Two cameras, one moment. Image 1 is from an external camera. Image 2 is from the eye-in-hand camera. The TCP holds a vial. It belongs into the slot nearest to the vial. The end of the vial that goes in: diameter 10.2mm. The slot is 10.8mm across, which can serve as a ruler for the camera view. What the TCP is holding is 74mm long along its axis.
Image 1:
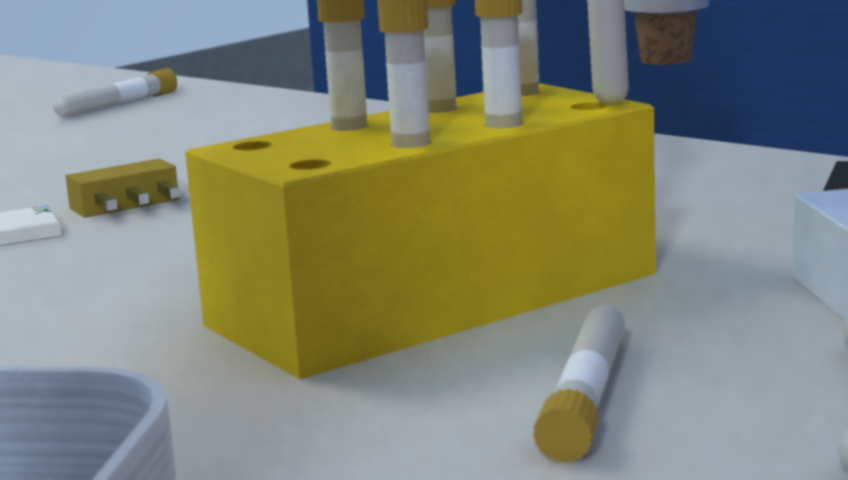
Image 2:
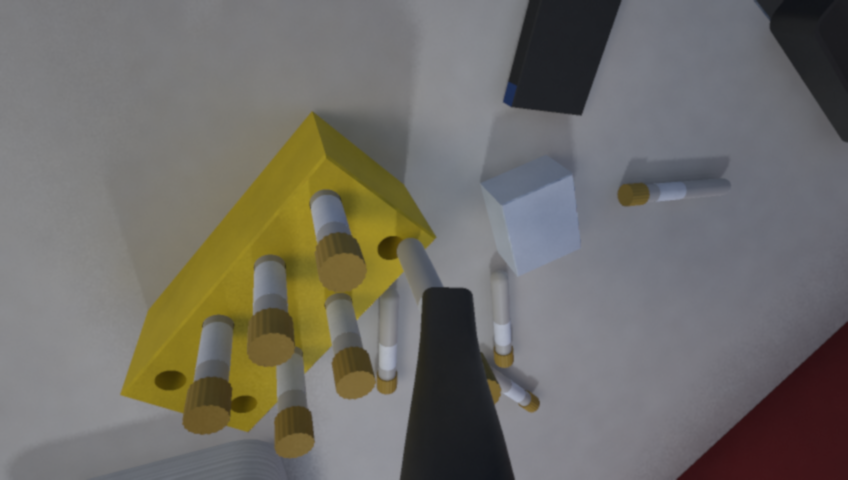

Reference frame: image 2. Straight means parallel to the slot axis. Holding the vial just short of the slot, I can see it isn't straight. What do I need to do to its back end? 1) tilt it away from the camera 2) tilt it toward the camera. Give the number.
1
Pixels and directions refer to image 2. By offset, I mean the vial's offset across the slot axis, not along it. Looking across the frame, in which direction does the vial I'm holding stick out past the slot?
To the right.
